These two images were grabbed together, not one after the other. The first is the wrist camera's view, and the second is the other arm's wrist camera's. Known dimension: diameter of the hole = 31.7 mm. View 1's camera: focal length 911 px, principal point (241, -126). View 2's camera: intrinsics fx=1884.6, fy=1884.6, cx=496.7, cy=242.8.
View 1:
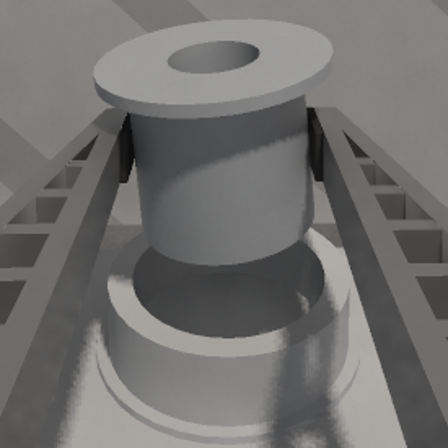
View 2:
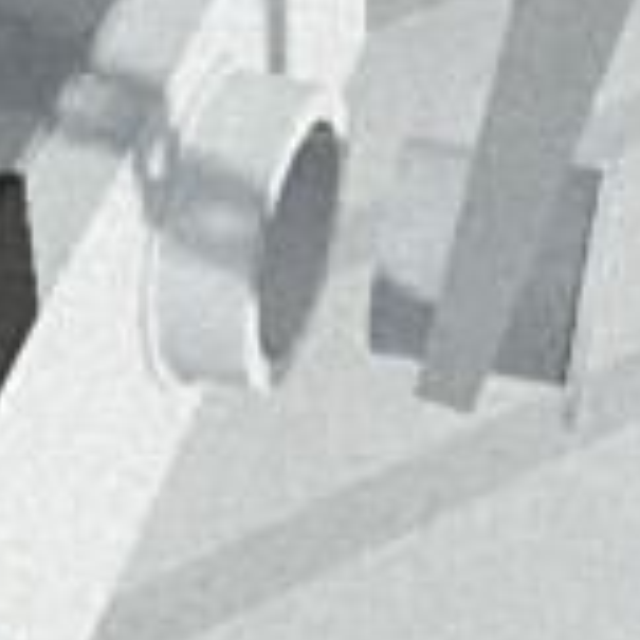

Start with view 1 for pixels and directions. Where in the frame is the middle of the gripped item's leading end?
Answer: (228, 216)
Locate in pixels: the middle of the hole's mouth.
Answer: (228, 273)
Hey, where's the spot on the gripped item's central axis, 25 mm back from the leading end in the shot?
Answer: (214, 65)
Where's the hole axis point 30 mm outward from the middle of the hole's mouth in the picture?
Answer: (228, 102)
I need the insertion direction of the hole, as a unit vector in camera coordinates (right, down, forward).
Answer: [0.00, 0.98, 0.18]
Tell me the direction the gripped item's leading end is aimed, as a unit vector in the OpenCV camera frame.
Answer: [0.09, 0.99, 0.14]
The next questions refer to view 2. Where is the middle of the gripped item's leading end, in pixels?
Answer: (391, 244)
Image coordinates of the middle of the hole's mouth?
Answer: (299, 240)
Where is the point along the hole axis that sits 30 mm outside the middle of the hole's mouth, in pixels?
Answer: (529, 292)
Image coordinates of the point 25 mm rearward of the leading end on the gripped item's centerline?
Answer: (590, 279)
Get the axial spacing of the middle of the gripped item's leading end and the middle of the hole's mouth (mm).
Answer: 12 mm
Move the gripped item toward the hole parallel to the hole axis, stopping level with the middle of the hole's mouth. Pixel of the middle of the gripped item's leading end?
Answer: (298, 224)
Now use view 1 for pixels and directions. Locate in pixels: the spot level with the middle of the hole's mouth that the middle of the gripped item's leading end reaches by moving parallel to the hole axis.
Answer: (228, 284)
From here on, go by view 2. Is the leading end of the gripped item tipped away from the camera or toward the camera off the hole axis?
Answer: toward
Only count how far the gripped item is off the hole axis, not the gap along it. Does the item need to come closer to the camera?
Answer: No.
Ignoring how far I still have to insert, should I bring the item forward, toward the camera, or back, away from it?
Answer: I should bring it back.
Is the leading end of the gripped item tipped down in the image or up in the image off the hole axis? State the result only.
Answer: down
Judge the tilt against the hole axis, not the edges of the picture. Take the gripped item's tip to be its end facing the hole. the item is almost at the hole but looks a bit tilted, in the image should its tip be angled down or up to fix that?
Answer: its tip should be angled up.
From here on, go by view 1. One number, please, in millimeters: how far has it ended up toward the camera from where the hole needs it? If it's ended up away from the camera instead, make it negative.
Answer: +3 mm
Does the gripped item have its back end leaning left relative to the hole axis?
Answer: yes
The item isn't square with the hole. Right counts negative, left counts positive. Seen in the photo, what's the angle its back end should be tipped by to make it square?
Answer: -5°
